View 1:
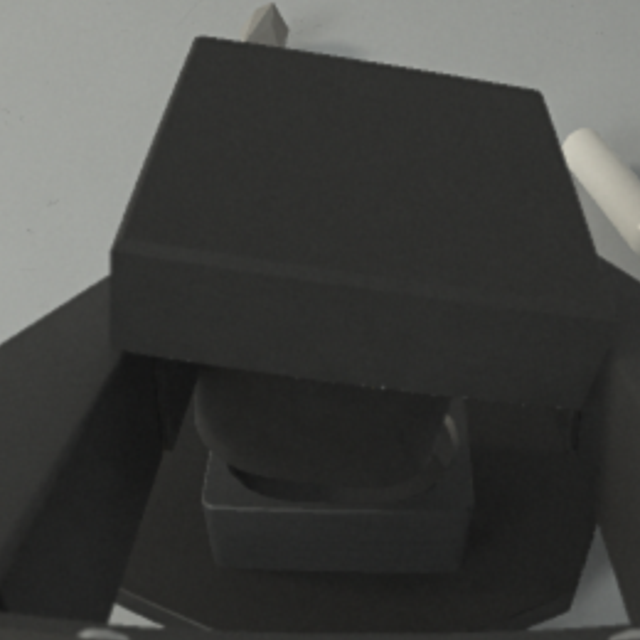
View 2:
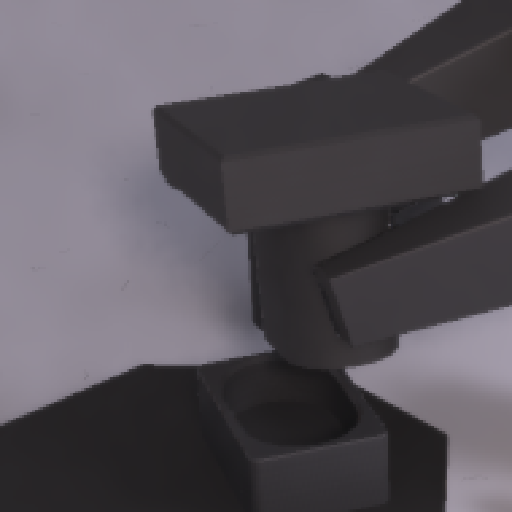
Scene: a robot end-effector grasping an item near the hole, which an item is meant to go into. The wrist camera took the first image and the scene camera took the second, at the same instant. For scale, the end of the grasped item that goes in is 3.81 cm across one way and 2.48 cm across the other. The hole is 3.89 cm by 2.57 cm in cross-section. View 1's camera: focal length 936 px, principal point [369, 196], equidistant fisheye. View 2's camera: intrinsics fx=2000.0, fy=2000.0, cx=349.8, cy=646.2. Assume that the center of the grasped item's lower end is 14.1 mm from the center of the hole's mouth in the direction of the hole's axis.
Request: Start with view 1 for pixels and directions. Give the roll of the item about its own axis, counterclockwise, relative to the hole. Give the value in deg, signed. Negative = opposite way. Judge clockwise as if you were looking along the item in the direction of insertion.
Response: +1

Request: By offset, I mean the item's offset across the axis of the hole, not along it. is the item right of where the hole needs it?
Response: no

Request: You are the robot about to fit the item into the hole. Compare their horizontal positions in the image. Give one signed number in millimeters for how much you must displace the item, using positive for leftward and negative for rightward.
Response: -3.7 mm

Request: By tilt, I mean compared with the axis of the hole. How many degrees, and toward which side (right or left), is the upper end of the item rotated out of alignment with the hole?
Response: 10° to the right

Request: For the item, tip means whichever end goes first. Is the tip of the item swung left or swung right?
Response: It's swung left.

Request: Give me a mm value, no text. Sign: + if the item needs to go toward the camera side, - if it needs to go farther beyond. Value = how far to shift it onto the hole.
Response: -8.7

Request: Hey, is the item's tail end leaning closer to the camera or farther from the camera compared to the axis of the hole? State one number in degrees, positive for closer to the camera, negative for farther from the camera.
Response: +1
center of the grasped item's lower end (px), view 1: [316, 421]
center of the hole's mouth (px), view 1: [339, 440]
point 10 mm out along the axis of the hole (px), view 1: [338, 399]
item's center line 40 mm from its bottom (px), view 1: [360, 210]
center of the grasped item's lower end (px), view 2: [330, 340]
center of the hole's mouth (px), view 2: [289, 398]
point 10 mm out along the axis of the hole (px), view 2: [287, 358]
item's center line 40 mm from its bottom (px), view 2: [313, 155]
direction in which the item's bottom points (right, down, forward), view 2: [0.08, 0.88, 0.46]
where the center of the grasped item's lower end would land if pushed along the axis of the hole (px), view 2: [332, 397]
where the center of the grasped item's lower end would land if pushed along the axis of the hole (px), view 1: [319, 479]

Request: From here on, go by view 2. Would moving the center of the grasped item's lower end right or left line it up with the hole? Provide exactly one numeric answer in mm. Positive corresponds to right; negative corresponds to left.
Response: -9.4

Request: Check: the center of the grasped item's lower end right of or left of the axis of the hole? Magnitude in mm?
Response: right, 9.4 mm
